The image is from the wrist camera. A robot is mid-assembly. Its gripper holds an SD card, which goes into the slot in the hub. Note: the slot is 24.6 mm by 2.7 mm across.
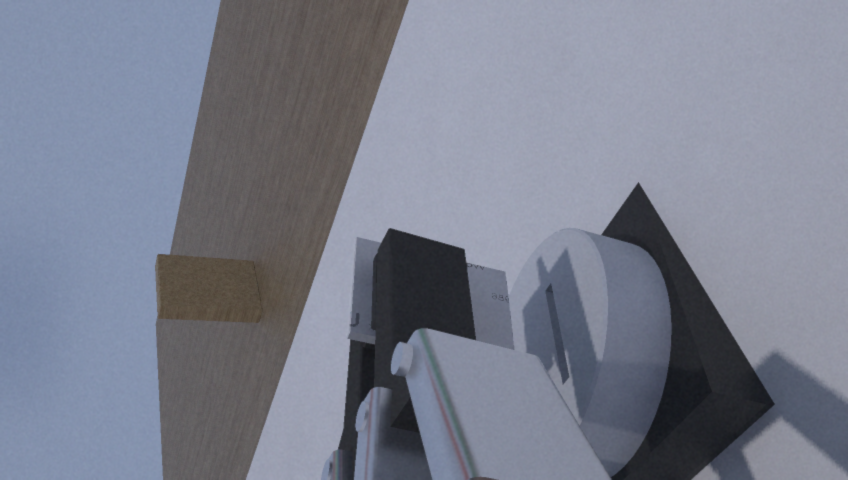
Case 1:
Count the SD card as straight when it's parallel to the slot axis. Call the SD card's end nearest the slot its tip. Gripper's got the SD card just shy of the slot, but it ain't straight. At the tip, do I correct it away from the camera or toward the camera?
Away
